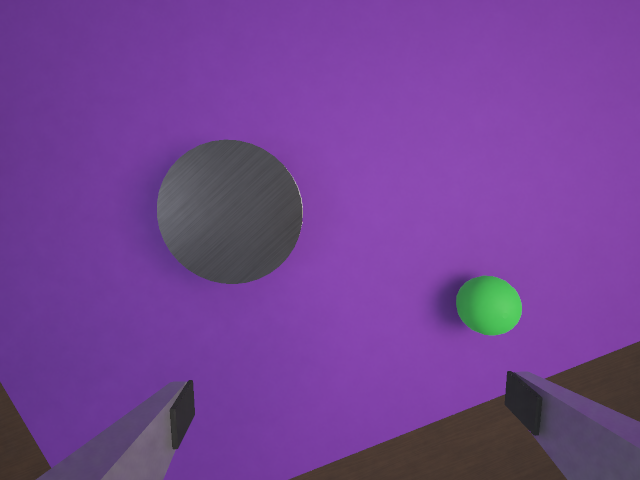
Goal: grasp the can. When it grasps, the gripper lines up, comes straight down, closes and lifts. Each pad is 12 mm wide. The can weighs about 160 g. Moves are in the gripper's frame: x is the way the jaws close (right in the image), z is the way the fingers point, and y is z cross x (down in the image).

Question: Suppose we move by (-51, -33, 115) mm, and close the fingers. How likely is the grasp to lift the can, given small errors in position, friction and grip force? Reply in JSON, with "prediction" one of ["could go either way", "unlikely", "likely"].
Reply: {"prediction": "likely"}
